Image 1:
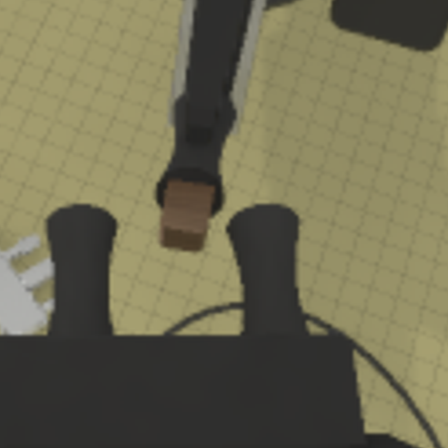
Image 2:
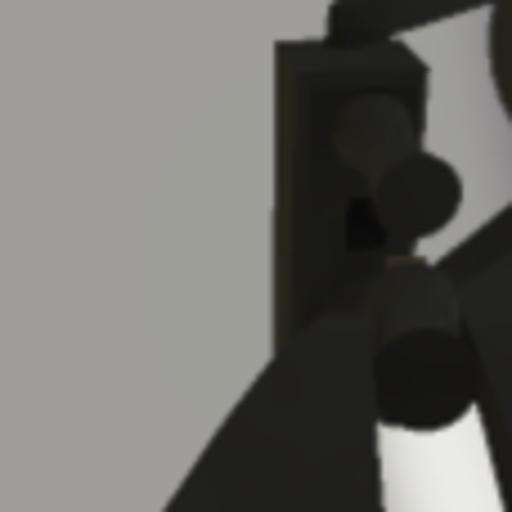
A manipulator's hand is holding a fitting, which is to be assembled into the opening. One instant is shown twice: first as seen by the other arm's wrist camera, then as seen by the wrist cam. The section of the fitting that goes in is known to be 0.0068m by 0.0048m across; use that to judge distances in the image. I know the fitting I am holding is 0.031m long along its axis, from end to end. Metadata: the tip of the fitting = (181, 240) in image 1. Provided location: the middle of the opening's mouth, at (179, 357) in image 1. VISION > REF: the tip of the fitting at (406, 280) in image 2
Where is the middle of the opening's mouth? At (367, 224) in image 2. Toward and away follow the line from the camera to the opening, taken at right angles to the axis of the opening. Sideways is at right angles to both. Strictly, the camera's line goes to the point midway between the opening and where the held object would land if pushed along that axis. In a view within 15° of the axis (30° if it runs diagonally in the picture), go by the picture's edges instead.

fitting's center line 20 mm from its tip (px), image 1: (196, 156)
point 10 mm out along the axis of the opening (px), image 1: (175, 293)
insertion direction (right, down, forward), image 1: [0.01, 0.89, -0.45]
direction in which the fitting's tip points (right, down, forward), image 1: [-0.17, 0.75, -0.63]
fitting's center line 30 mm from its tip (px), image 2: (424, 375)
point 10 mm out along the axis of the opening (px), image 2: (386, 257)
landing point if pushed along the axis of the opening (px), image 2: (368, 215)
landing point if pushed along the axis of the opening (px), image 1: (188, 357)

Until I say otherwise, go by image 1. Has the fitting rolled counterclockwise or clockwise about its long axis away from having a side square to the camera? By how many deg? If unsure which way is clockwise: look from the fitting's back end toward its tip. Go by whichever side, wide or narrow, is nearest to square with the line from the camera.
Can't tell exactly from this view: probably between 25.0° clockwise and 9.0° counterclockwise. A closer look or another angle would help.

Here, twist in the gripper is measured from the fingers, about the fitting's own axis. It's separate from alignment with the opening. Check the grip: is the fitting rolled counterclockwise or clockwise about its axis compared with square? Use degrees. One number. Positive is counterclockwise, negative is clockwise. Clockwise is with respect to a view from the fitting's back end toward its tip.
0.0

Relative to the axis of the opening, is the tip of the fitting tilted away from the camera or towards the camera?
towards

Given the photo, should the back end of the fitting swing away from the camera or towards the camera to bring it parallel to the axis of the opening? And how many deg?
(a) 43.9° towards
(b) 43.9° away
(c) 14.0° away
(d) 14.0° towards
d

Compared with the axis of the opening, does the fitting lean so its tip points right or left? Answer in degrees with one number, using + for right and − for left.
-8.9

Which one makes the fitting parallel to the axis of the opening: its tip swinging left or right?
right

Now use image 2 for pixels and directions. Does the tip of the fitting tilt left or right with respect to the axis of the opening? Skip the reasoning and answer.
right

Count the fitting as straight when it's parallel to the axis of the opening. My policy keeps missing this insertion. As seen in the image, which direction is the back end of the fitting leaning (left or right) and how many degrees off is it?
Left, 5.8 degrees
